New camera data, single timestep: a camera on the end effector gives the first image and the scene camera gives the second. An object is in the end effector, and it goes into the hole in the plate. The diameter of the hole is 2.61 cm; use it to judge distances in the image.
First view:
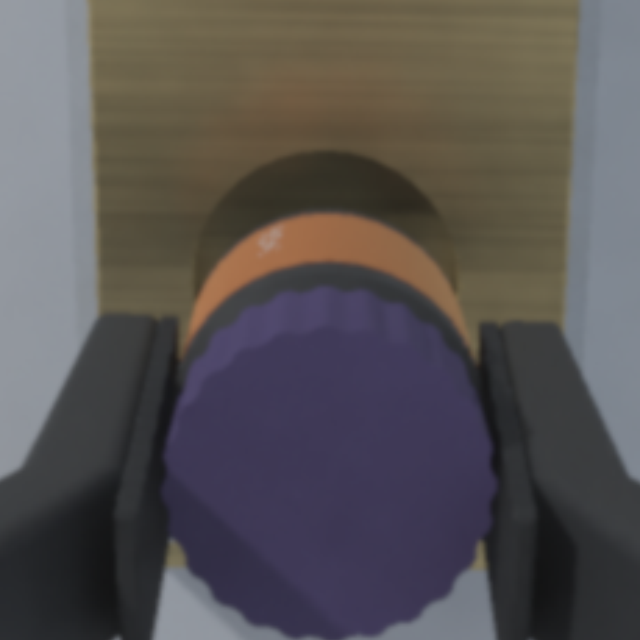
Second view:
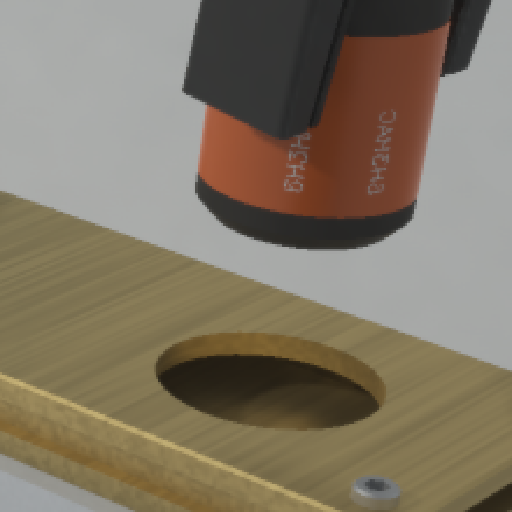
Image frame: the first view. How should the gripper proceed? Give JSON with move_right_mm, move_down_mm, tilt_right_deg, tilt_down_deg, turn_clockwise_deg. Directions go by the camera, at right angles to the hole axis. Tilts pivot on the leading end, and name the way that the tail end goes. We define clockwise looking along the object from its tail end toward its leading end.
{"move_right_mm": -0.2, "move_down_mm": -0.6, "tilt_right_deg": 0, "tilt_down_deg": 0, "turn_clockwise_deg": 0}
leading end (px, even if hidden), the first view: (327, 339)
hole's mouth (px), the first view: (326, 285)
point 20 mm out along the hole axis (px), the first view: (324, 334)
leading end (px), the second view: (301, 216)
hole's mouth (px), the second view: (270, 379)
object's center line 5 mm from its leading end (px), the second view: (308, 172)
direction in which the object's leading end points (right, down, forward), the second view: [-0.05, 0.85, 0.53]
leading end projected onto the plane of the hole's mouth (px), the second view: (275, 380)
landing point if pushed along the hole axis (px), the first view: (328, 290)
